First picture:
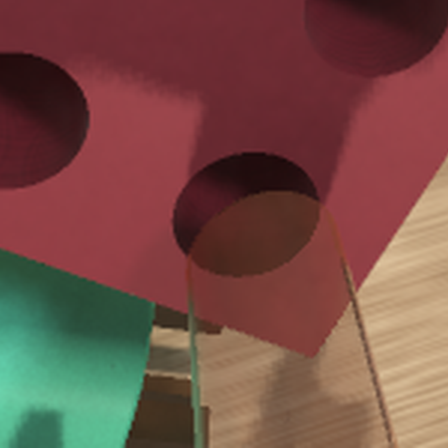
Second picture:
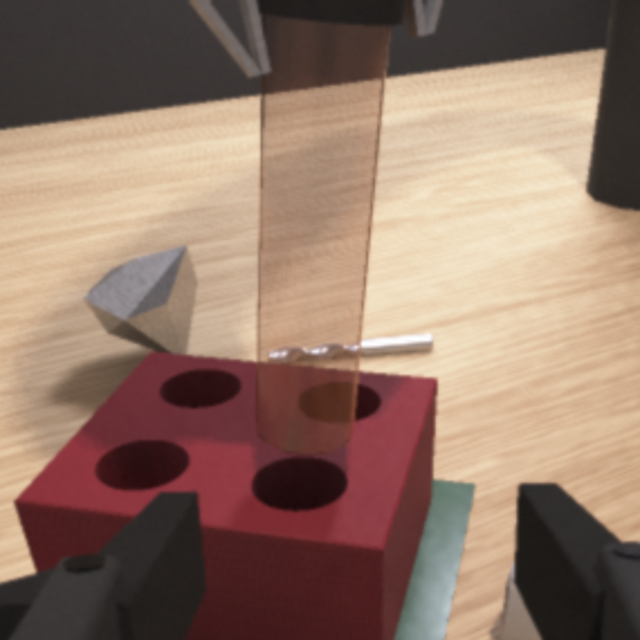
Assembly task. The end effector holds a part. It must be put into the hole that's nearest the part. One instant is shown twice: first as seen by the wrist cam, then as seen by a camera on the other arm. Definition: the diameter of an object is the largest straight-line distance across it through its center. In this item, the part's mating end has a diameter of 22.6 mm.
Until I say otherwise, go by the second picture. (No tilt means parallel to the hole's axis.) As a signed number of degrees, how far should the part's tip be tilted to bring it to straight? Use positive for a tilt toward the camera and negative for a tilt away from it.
-2°

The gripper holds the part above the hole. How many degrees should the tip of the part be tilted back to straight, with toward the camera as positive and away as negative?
-2°

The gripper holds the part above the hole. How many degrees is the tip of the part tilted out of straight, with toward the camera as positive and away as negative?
+2°

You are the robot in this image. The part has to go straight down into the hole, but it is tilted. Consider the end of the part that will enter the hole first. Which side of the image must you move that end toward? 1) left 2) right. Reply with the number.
2

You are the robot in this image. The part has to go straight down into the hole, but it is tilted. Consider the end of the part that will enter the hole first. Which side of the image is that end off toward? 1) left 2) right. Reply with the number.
1

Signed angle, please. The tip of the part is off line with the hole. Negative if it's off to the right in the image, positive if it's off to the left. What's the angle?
6°

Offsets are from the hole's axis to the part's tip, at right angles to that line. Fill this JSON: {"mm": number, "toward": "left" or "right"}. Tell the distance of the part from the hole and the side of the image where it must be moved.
{"mm": 1.8, "toward": "left"}

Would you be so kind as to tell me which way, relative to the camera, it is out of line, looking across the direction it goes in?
Away from the camera

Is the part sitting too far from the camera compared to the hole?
Yes

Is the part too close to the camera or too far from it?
Too far
